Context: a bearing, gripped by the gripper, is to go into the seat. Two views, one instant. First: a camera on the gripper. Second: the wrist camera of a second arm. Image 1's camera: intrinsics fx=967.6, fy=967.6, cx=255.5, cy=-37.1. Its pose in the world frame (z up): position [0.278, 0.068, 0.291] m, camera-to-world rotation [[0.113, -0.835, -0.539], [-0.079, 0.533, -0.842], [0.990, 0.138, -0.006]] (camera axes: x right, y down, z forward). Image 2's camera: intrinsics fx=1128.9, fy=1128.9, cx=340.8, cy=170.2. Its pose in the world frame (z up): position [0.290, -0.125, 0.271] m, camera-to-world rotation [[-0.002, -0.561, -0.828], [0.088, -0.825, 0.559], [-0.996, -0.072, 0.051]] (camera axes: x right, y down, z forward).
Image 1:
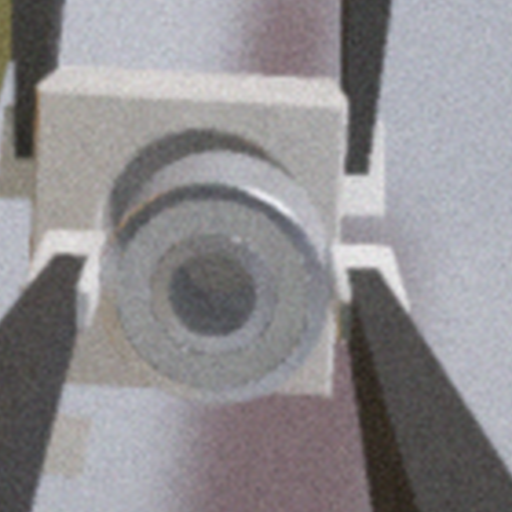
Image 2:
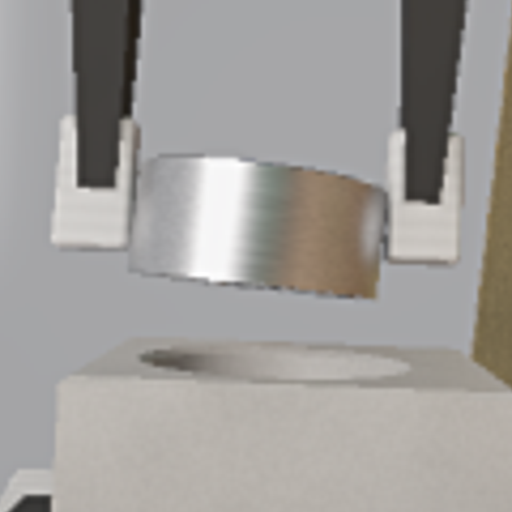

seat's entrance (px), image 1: (201, 233)
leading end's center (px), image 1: (221, 254)
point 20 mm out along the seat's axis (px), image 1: (197, 271)
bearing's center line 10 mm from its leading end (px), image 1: (216, 278)
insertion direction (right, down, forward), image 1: [-0.02, -0.03, 1.00]
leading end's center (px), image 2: (252, 286)
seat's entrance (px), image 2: (275, 361)
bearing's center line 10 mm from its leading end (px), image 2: (260, 219)
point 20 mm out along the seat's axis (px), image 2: (281, 225)
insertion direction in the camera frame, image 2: [-0.04, 1.00, -0.06]
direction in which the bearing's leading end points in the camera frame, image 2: [-0.11, 0.98, -0.13]
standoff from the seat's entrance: 11 mm
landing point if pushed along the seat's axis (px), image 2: (248, 359)
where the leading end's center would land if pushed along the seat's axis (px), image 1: (222, 235)
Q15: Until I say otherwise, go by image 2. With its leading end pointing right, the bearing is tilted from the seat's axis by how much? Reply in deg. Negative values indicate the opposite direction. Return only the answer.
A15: -4
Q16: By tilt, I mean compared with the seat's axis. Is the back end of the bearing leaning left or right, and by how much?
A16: Right, 4°
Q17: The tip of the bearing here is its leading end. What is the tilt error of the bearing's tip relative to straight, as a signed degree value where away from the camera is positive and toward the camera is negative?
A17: -4°
